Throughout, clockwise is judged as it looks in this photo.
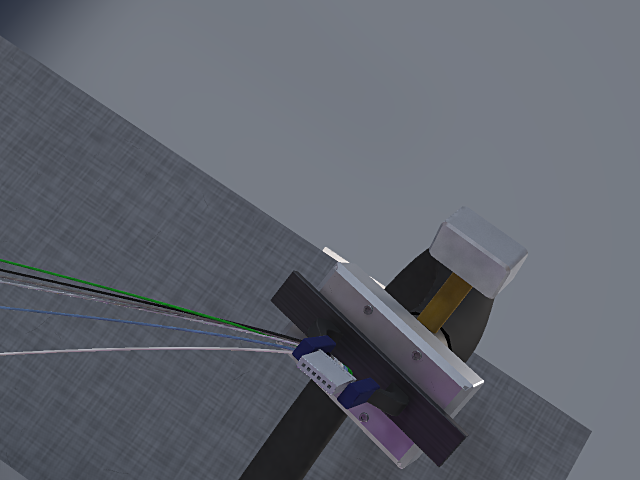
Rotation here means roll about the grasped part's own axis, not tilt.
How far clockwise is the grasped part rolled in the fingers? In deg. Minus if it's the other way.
-5.0
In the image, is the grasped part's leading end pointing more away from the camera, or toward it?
Toward
